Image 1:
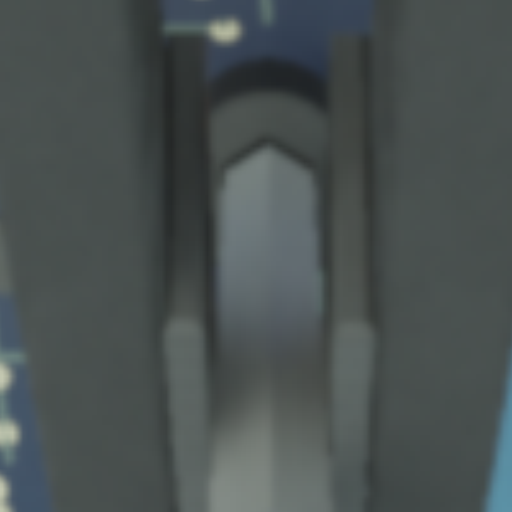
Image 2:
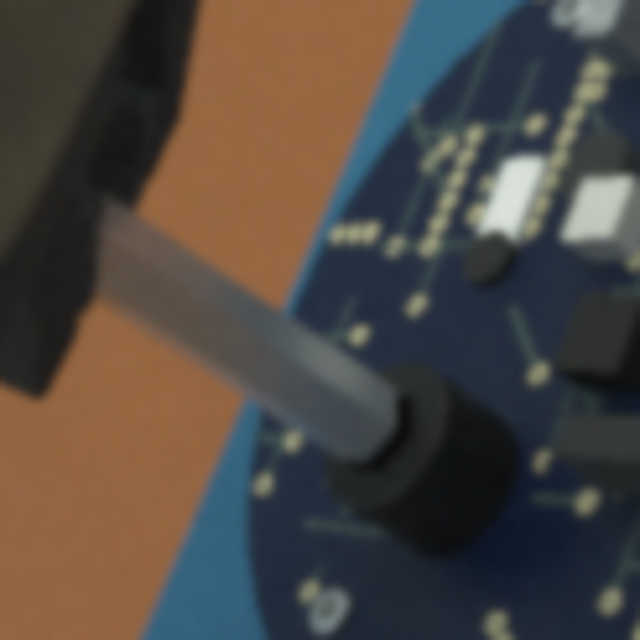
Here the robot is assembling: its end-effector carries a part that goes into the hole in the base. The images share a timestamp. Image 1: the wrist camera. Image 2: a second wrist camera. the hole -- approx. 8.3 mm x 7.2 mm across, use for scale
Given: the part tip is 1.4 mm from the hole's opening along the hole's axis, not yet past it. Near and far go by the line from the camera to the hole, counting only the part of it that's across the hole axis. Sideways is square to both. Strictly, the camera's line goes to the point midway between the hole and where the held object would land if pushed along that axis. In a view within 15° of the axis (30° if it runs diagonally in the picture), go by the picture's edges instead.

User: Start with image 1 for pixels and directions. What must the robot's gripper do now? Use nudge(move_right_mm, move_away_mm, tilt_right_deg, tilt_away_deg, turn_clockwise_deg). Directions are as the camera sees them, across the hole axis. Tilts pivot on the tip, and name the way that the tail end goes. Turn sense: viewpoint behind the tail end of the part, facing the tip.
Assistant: nudge(0.0, 0.1, 0, 0, -3)
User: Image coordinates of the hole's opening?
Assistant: (268, 193)
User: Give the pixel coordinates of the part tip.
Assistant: (268, 198)
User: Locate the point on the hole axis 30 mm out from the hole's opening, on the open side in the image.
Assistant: (266, 334)
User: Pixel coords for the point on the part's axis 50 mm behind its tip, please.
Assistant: (270, 467)
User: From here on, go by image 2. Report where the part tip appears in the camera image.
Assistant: (370, 425)
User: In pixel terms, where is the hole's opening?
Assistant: (381, 433)
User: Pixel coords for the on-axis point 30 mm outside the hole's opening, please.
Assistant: (124, 260)
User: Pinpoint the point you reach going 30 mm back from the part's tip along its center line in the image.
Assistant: (109, 254)
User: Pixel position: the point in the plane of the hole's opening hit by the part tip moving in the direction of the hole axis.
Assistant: (381, 433)
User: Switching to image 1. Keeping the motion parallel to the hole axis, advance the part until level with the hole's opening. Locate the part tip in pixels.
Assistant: (269, 192)
